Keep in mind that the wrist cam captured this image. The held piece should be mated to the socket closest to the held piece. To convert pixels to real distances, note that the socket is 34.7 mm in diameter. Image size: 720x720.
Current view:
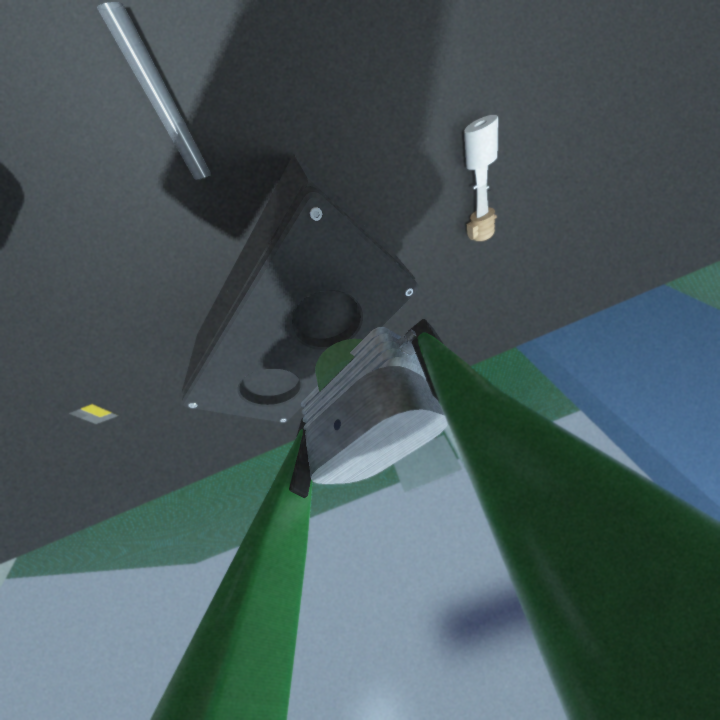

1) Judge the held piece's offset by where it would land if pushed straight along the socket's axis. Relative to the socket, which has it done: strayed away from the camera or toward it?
away
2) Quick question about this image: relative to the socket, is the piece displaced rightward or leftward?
It's displaced rightward.
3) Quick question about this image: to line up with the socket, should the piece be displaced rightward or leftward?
It should be displaced leftward.
